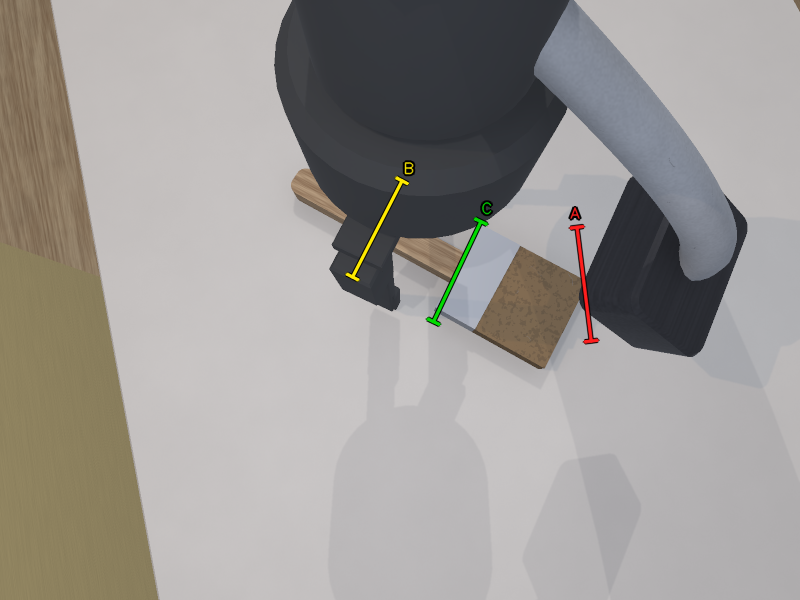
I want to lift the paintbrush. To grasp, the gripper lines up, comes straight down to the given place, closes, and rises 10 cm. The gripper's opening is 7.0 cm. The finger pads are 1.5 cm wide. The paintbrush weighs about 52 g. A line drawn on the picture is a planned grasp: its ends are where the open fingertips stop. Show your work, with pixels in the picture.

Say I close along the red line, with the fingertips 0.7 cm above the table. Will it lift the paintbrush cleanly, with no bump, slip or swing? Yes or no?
Open fingertips: (577, 227) and (591, 341)
Way in: clear.
The fingers overlap it by 0.5 cm from their tips.
They meet a corner or a slope.
That's too steep for friction to hold.
Answer: No
